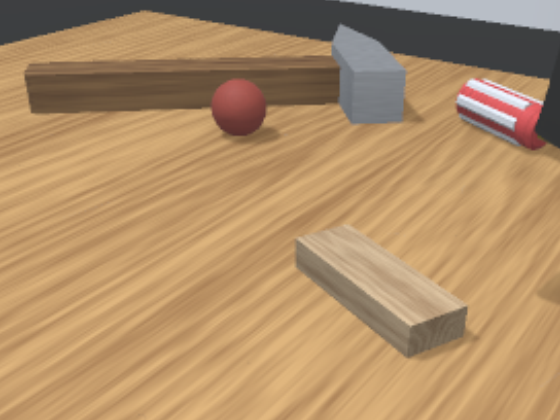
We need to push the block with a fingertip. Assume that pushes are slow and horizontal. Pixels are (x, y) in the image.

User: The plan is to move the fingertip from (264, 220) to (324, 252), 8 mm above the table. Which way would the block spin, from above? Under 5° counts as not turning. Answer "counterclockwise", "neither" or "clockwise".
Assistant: neither
